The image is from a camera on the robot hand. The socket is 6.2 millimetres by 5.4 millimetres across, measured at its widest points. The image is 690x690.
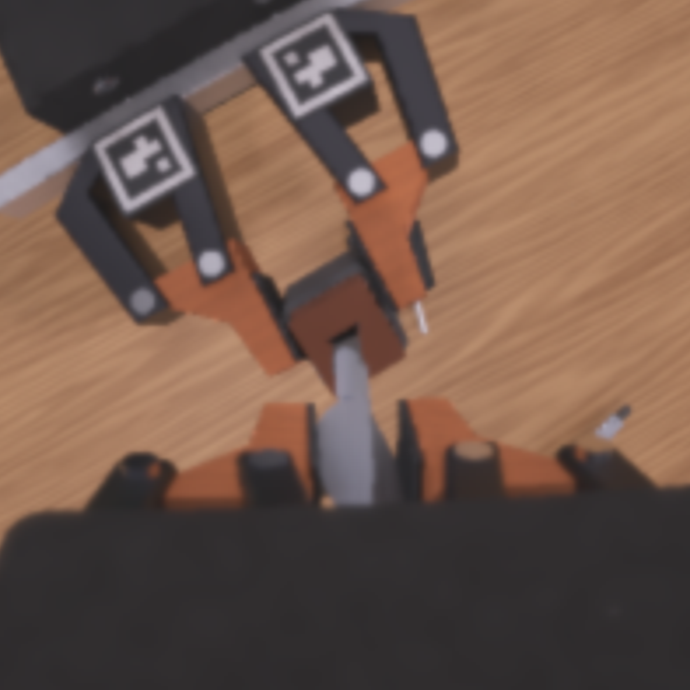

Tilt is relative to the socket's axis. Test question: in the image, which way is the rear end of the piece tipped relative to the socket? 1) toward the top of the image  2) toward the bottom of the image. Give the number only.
2
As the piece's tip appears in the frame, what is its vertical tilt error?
Tip tilted up
